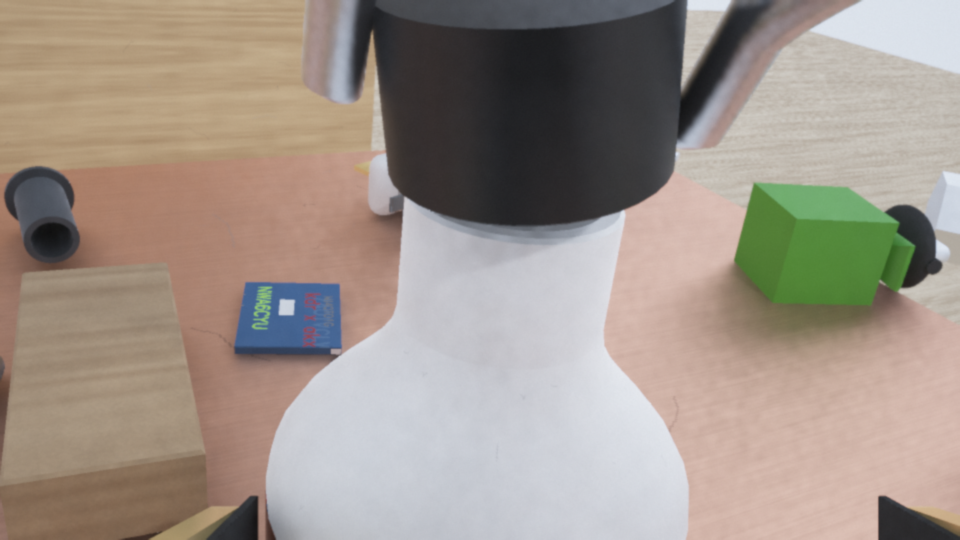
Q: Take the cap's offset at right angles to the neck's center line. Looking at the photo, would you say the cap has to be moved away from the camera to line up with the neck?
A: Yes
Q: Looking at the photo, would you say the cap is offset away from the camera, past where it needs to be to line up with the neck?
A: No
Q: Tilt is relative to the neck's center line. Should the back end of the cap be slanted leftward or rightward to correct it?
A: It should be slanted rightward.
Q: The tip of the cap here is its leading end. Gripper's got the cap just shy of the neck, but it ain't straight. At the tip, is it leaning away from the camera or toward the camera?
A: Away
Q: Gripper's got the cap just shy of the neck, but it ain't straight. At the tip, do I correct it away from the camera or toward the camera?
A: Toward
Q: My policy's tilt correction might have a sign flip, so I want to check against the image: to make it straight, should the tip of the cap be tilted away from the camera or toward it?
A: The tip should be tilted toward the camera.
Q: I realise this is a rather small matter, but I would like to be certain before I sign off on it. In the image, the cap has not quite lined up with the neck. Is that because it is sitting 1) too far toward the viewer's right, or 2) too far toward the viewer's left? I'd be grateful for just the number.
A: 1
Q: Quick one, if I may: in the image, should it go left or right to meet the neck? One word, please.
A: left
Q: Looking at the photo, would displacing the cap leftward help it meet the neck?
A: Yes
